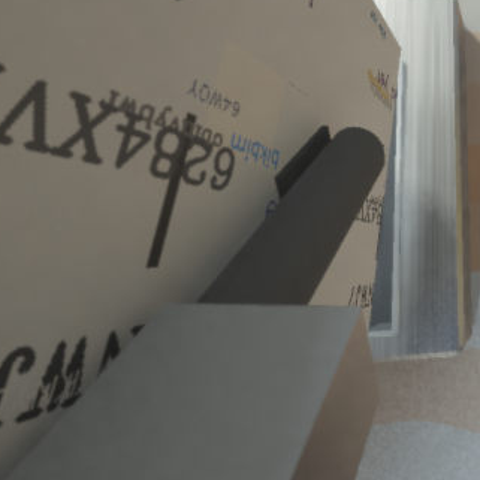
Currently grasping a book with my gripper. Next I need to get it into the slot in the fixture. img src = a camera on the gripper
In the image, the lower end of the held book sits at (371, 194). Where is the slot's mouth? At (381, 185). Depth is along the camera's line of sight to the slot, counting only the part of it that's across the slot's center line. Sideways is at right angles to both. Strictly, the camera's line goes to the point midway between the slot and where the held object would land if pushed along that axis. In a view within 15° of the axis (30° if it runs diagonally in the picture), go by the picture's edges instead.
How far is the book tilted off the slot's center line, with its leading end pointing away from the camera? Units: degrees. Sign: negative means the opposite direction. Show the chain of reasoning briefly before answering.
If it were straight, the book would be seen about 20° from end-on
It's seen about 20° from end-on
Its back end leans 20 - 20 = 0°
Answer: 0
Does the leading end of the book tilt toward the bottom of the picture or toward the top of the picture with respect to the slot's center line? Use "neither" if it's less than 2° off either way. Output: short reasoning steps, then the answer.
Leading end at (371, 194)
50 mm back along its center line: (276, 156)
If it were straight, that would be at (276, 156)
The difference has a component of 0.0 px toward the bottom of the picture
At about 6.26 px/mm, that's 0.0 / 6.26 = 0.0 mm
Its back end leans asin(0.0 / 50) = 0° that way
Answer: neither
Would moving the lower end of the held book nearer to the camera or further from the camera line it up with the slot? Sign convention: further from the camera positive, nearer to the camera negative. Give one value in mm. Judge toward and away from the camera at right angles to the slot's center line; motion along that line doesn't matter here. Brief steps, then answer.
Leading end at (371, 194), slot at (381, 185)
Gap along the axis ≈ 26.7 mm
Pushed straight in, it lands at (396, 205)
Its miss has a component of 22.9 px nearer to the camera
Scale that way ≈ 2.89 px/mm
Offset = 22.9 / 2.89 = 7.9 mm
Answer: 7.9
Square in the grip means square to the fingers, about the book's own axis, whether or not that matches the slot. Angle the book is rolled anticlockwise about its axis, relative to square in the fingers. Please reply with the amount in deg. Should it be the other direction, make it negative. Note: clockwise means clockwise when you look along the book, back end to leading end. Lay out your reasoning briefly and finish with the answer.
Across its leading end, its midline runs from (348, 374) to (389, 51)
Square in the fingers, that would run from (348, 374) to (389, 51)
So it's rolled about 0°
Answer: 0
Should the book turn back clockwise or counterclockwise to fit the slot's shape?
counterclockwise
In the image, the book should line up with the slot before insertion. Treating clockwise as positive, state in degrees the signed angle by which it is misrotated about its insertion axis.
+5°
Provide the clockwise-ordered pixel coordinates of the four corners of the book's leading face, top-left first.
(379, 50), (398, 51), (360, 374), (336, 374)
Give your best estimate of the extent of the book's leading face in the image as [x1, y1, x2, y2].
[336, 50, 398, 374]
